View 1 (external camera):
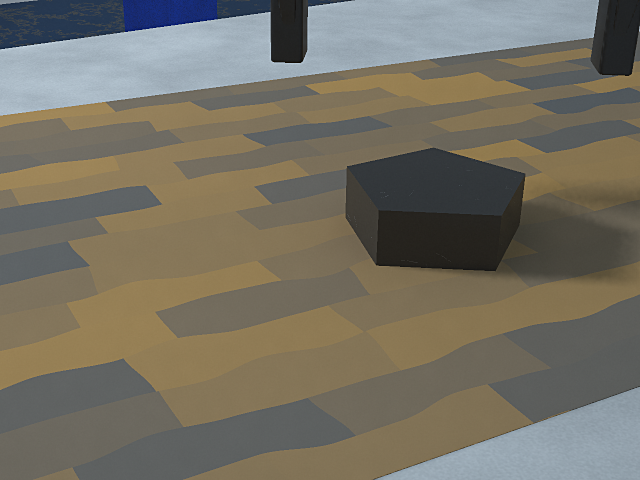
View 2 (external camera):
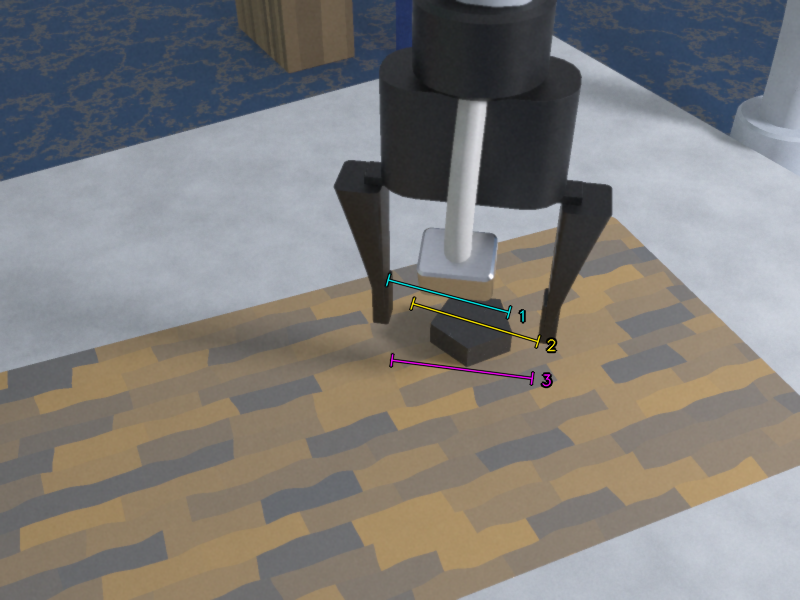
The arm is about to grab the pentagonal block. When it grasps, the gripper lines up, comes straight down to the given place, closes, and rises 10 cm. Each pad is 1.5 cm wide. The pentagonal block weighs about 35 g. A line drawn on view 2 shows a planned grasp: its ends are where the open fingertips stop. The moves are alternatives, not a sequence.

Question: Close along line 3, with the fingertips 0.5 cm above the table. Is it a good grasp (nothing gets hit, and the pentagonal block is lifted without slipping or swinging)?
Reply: No

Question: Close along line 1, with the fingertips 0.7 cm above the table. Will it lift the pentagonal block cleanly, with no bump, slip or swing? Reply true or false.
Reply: false

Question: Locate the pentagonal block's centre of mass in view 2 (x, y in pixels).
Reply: [471, 328]
